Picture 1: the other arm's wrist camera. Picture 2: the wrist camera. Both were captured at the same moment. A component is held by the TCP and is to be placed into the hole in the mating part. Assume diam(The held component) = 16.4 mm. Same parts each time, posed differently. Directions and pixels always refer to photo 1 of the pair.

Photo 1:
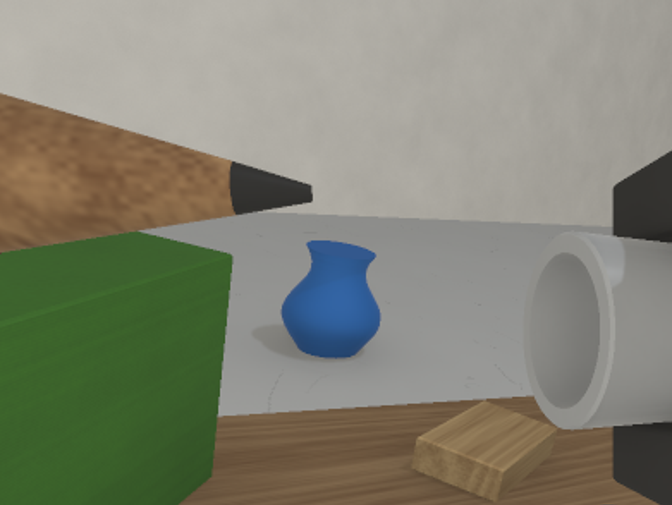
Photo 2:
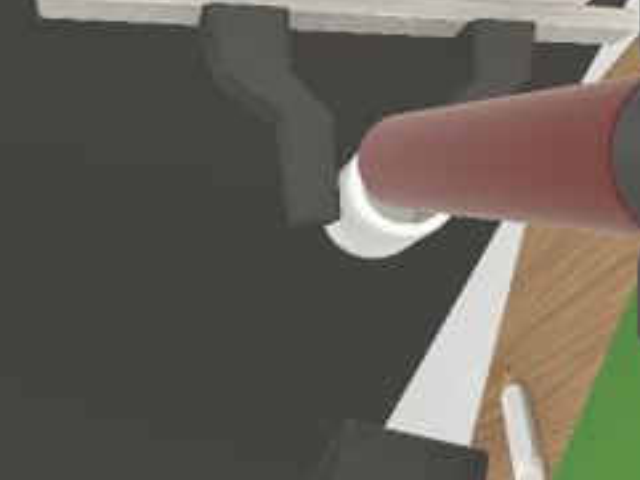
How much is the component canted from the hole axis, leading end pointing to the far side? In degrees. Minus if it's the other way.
-12.2

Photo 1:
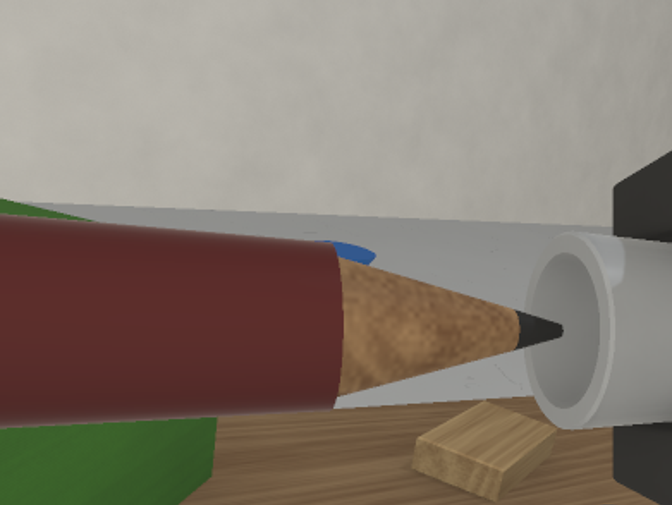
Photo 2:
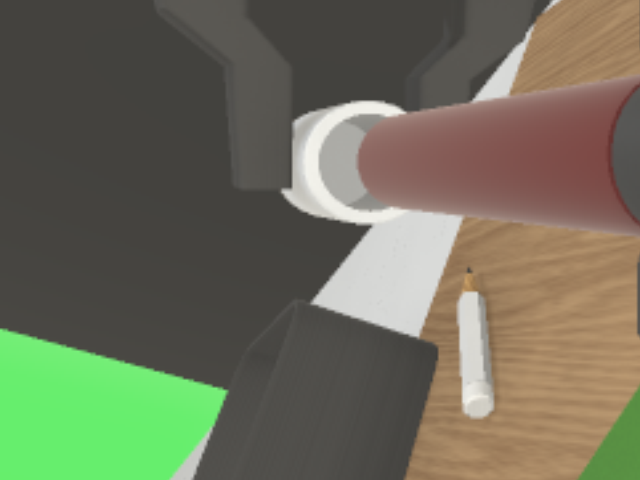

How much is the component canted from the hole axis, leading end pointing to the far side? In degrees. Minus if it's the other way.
0.0

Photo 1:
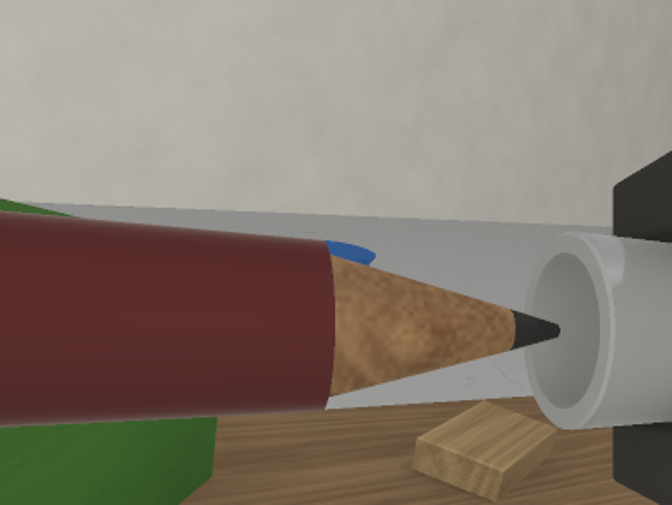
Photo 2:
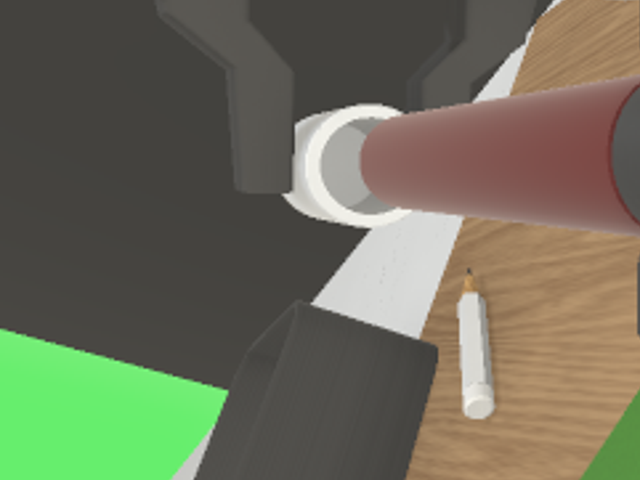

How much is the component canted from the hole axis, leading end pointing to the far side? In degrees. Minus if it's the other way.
0.0

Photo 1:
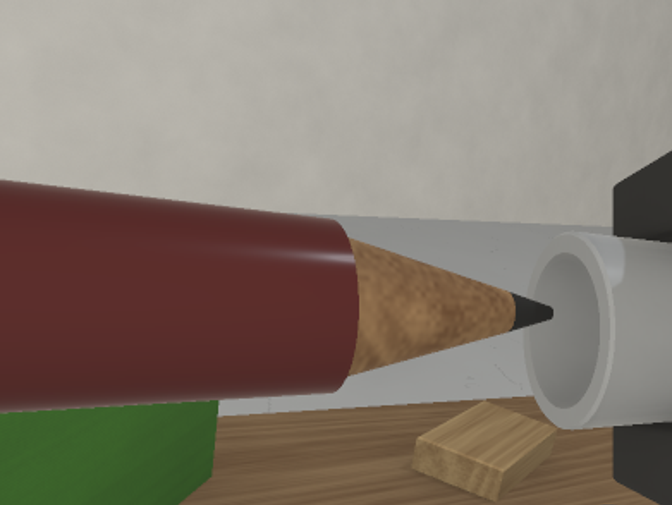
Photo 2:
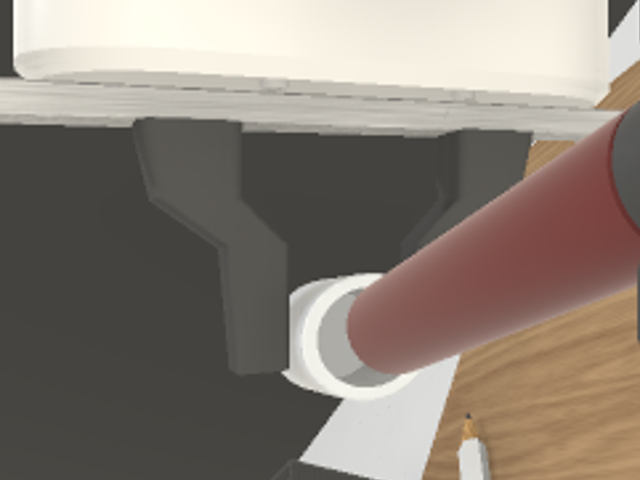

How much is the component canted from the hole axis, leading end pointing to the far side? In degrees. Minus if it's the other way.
8.8

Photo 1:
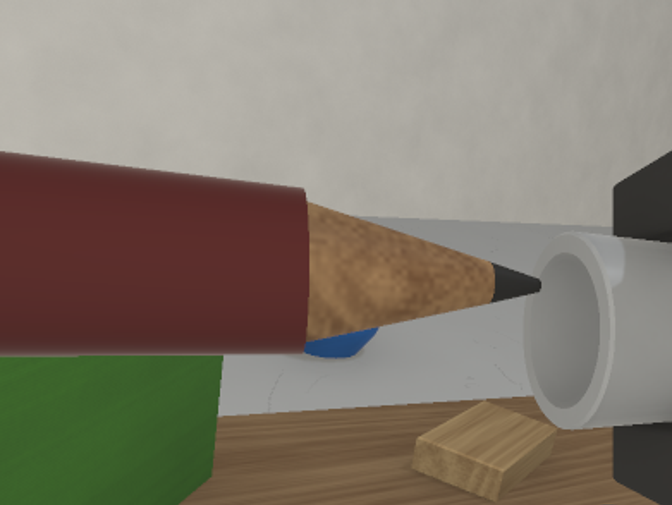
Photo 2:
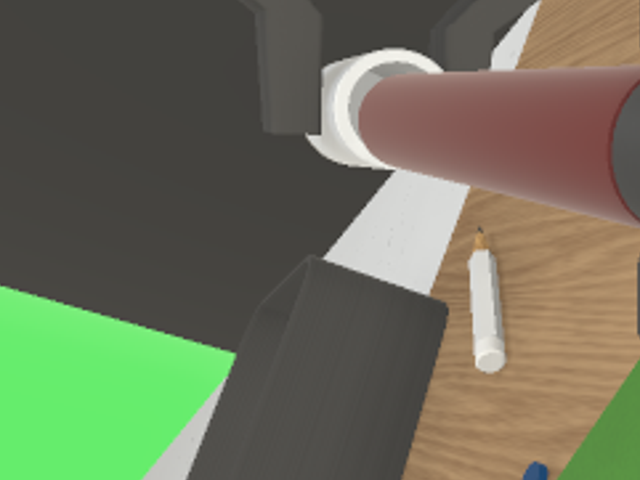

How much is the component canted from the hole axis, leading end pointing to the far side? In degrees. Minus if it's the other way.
-2.3
